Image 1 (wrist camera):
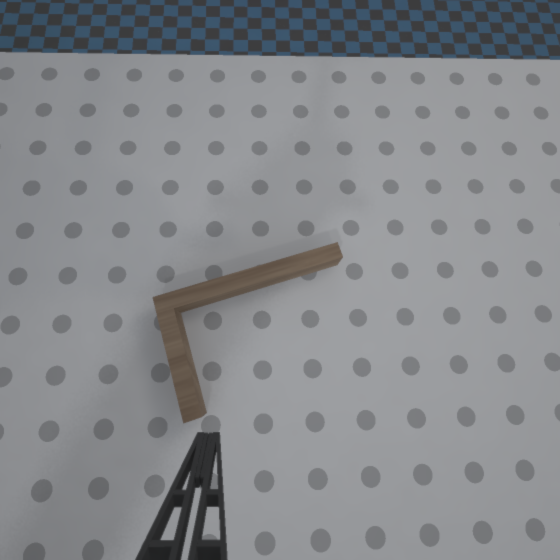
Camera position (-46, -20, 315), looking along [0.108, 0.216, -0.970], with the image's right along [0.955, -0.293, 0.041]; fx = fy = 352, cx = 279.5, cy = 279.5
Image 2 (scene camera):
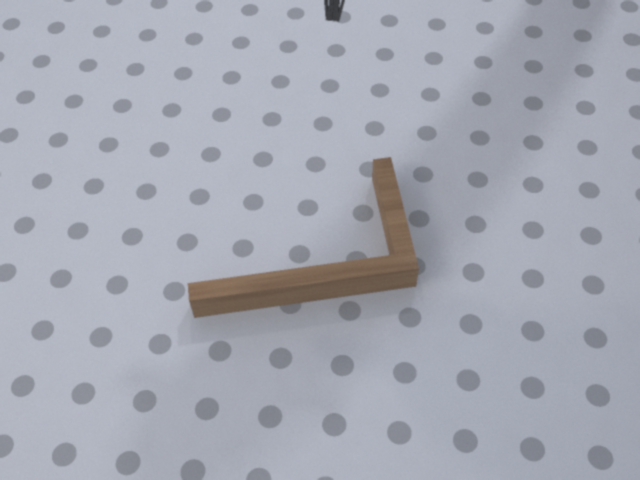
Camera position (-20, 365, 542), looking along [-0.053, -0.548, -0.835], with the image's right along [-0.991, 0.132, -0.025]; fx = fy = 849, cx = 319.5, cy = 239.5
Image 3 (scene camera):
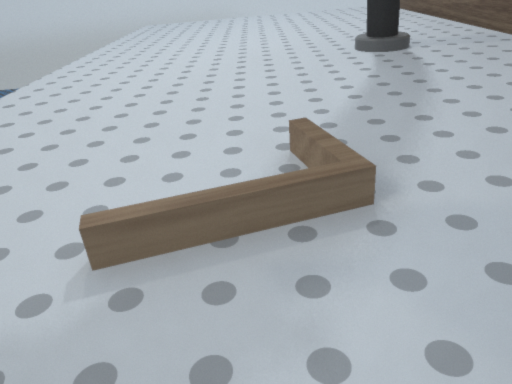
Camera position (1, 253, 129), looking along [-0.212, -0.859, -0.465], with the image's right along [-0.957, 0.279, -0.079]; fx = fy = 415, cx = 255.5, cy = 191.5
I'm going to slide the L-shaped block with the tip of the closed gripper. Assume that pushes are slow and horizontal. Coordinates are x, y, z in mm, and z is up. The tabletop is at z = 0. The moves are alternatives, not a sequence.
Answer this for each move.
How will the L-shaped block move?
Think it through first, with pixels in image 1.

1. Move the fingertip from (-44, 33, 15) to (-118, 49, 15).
Center of mass: (227, 308)
Path: (250, 304) to (160, 311)
Looking along the push, its line passes 1 mm right of the center of mass.
That leaves almost no lever to turn it.
Answer: It slides along with almost no turn.

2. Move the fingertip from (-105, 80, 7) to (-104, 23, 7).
Center of mass: (227, 308)
Path: (170, 275) to (186, 336)
Looking along the push, its line passes 41 mm right of the center of mass.
Pushing on the right turns it counterclockwise.
Answer: It slides, and turns counterclockwise by about 30° (seen from above).

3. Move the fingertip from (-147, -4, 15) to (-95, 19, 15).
Center of mass: (227, 308)
Path: (139, 384) to (196, 338)
Looking along the push, its line passes 3 mm right of the center of mass.
That leaves almost no lever to turn it.
Answer: It slides along with almost no turn.
